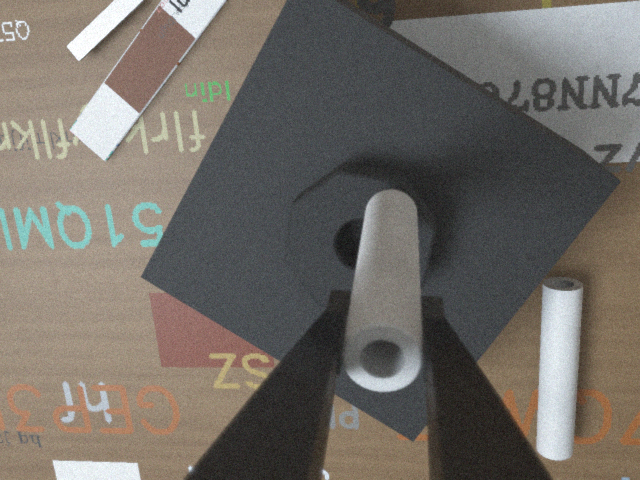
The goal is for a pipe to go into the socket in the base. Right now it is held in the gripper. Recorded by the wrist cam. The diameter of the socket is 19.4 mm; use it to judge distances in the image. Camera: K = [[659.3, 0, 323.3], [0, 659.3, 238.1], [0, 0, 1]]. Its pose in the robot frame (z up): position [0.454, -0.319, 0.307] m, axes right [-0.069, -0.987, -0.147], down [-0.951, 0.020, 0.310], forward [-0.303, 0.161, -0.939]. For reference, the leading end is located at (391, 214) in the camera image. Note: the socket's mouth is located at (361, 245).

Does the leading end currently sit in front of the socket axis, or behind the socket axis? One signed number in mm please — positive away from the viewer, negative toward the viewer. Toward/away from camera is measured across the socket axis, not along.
-16.8

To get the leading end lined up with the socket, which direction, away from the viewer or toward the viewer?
away

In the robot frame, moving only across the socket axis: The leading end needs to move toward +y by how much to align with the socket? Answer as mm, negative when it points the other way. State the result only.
11.9

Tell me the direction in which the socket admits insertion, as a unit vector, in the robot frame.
[0.00, 0.00, -1.00]

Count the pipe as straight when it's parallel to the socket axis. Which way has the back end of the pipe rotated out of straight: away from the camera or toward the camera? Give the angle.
Away from the camera, 4°

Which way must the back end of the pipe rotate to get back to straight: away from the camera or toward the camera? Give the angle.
Toward the camera, 4°

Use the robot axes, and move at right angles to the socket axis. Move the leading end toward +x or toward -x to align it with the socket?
-x

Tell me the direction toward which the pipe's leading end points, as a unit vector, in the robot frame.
[0.08, 0.03, -1.00]

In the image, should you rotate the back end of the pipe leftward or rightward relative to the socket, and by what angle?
Leftward, 3°
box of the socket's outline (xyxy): [335, 220, 387, 269]
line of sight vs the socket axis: 19°
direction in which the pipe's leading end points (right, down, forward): [0.12, -0.38, 0.92]
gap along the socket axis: 9.0 mm
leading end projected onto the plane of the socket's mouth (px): (392, 207)
